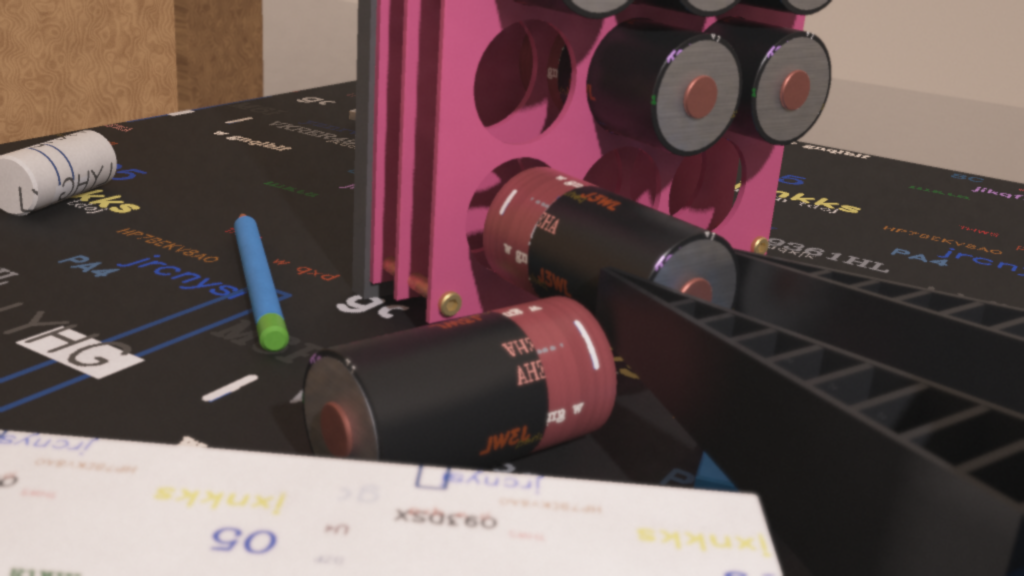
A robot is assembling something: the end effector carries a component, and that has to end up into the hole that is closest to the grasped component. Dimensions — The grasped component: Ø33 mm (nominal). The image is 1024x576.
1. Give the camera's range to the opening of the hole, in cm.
30.1 cm
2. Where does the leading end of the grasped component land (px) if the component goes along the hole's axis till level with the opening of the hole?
(513, 216)
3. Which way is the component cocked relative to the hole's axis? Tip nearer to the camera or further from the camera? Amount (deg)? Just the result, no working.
nearer, 2°
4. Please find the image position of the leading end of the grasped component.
(531, 225)
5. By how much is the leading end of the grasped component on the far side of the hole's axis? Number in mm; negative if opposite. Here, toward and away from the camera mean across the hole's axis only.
-1
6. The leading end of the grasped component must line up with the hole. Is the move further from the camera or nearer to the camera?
further
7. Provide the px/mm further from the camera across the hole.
2.8
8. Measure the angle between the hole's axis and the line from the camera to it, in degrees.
39°
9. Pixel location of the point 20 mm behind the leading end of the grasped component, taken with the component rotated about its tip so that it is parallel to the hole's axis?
(576, 247)
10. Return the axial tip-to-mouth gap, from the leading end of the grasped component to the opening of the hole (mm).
9 mm
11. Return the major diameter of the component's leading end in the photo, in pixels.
121 px
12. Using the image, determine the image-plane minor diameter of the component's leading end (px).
89 px
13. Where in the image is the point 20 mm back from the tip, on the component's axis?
(578, 247)
